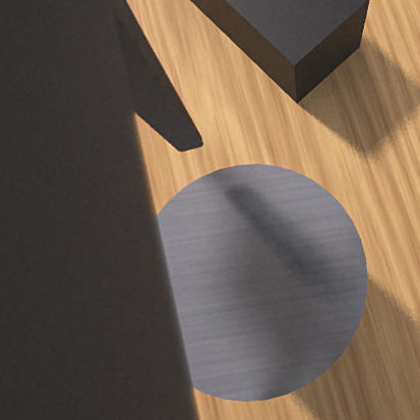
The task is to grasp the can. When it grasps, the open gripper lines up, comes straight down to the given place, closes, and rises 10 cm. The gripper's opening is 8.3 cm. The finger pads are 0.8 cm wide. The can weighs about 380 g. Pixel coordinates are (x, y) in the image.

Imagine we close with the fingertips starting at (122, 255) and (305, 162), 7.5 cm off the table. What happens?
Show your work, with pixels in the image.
Way in: clear.
The fingers overlap it by 3.5 cm from their tips.
They meet a corner or a slope.
That's too steep for friction to hold.
Answer: It slips out as the fingers close.
